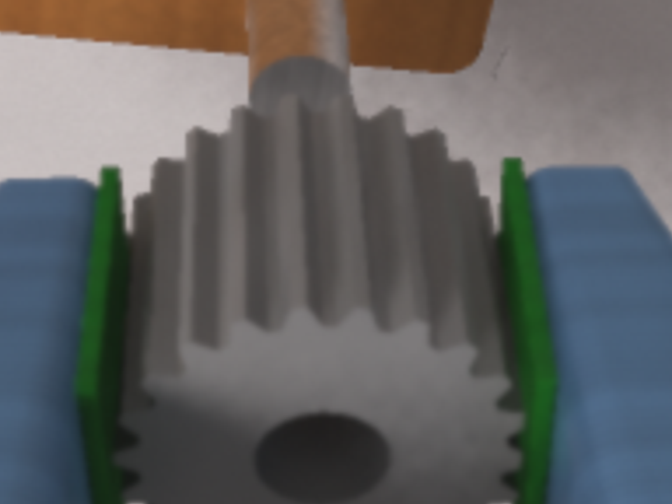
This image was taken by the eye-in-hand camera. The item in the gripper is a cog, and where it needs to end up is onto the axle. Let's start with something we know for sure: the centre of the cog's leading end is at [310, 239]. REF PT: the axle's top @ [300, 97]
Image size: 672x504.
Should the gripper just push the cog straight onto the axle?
Yes. It's lined up and straight, so slide it straight on.
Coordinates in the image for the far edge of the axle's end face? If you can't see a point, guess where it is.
[303, 138]
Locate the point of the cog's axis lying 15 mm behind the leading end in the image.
[321, 434]
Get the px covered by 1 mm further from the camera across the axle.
12.6
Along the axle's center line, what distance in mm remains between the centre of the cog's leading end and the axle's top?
13.5 mm
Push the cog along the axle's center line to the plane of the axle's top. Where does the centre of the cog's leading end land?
[302, 97]
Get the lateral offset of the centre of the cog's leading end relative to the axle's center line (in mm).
0.1 mm
